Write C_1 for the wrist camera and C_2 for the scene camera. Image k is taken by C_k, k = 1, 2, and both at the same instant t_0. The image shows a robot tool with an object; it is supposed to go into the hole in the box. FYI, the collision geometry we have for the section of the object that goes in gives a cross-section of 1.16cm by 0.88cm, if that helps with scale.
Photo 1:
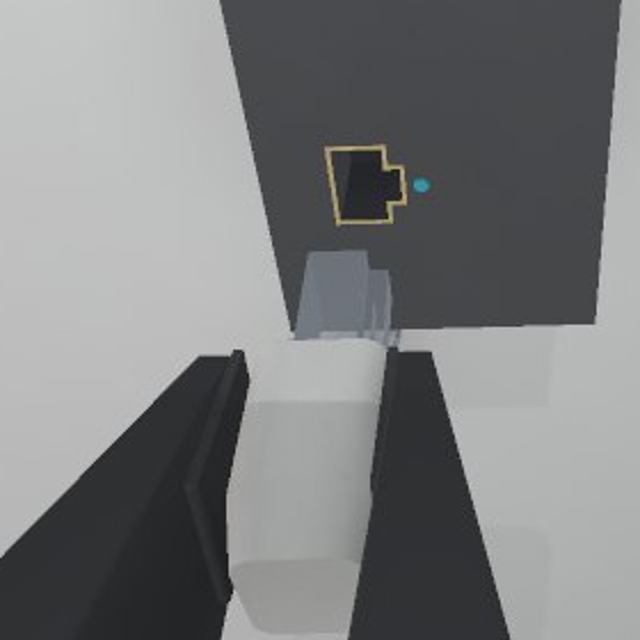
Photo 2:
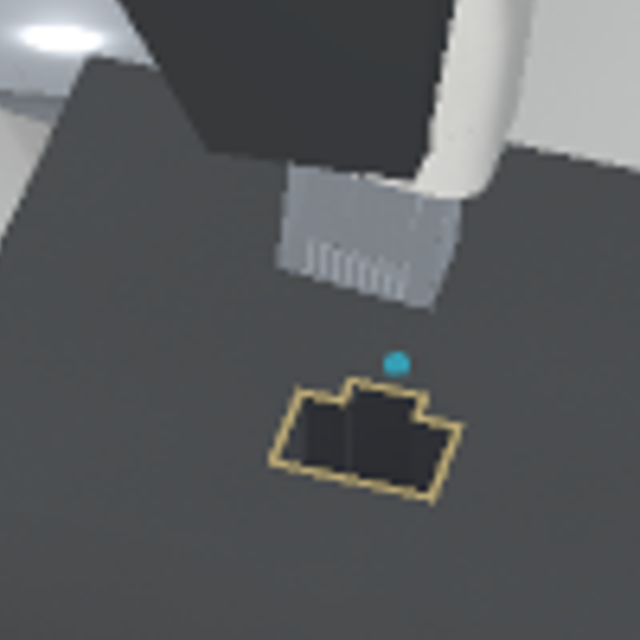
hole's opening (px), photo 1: (360, 186)
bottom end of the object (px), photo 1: (343, 284)
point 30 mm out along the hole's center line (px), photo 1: (334, 344)
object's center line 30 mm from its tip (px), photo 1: (315, 521)
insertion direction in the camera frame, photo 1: [-0.02, -0.60, 0.80]
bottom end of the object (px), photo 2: (366, 260)
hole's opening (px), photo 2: (365, 444)
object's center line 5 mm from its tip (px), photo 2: (372, 213)
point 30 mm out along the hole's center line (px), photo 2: (366, 164)
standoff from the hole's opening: 20.1 mm
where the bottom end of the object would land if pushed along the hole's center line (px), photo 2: (365, 445)
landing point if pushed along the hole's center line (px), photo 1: (359, 186)
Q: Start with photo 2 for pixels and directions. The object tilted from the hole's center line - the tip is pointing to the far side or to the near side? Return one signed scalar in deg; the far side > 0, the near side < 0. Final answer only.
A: 0.9
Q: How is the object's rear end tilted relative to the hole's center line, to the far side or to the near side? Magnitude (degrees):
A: near side, 0.9°
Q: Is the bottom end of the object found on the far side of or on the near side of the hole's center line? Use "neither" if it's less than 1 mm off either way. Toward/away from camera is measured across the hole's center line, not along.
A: neither
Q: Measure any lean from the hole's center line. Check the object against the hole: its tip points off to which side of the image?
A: Left
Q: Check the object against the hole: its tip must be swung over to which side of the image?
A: Right
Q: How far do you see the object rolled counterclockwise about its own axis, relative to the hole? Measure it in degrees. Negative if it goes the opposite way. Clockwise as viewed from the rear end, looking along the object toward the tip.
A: 0.0
